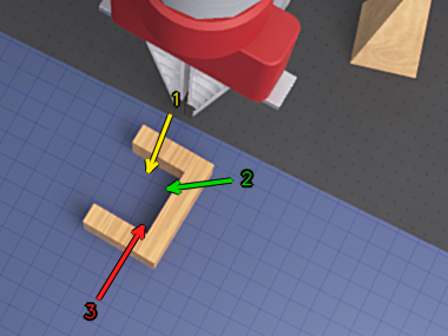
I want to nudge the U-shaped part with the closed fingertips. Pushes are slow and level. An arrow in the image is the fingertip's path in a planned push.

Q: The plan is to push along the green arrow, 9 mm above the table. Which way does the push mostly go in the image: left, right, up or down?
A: left

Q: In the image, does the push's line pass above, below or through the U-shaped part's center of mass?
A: Above it

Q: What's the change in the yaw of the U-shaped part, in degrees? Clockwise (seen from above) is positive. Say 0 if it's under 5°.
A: -24
